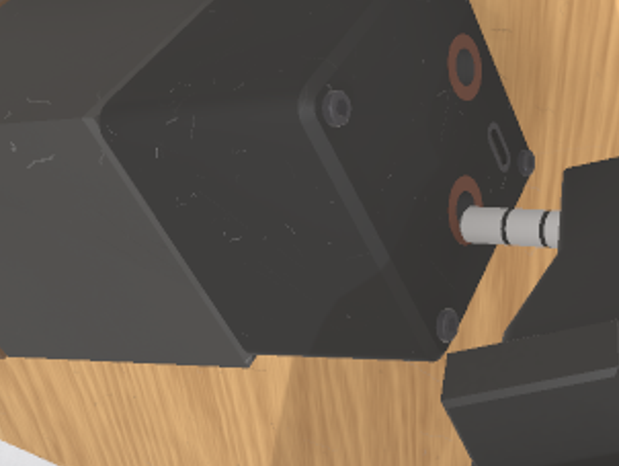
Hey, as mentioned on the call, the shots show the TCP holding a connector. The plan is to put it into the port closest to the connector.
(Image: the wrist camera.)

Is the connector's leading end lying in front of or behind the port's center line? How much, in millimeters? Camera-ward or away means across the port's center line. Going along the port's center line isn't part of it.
0.4 mm in front

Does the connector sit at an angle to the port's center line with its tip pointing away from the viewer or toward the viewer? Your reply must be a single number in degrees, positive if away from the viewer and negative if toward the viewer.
3

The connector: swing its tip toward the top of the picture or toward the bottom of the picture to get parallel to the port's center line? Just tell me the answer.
down

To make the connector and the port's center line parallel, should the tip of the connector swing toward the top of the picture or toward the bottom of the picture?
down

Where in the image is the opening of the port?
[465, 210]

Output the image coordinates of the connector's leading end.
[466, 224]

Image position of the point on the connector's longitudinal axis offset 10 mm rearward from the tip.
[514, 226]

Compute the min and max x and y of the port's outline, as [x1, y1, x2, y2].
[456, 190, 475, 229]

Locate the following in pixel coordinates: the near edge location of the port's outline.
[456, 210]

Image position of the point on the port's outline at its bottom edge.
[465, 229]

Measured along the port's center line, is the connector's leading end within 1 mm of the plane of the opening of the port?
yes

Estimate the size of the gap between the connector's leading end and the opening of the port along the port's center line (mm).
0.3

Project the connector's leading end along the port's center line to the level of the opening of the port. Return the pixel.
[464, 224]

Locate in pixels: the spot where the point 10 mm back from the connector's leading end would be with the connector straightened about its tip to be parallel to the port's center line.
[516, 223]

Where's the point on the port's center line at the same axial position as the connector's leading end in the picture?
[467, 210]

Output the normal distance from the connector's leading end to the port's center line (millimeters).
2.5
